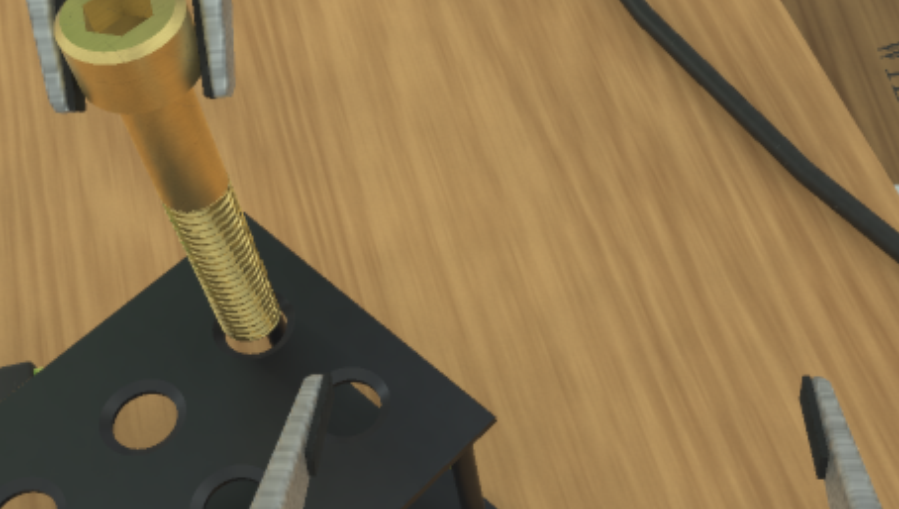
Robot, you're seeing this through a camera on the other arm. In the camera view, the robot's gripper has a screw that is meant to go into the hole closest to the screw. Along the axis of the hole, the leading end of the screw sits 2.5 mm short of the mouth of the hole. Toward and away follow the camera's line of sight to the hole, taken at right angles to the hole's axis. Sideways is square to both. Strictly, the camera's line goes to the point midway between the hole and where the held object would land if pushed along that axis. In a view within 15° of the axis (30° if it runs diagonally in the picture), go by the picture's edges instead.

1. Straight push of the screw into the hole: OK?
Yes. It's lined up and straight, so push it straight in.
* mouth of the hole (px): (253, 324)
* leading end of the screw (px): (250, 317)
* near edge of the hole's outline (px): (264, 347)
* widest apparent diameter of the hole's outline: 64 px
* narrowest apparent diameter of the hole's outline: 51 px
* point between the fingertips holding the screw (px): (144, 104)
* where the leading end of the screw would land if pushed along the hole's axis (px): (253, 324)
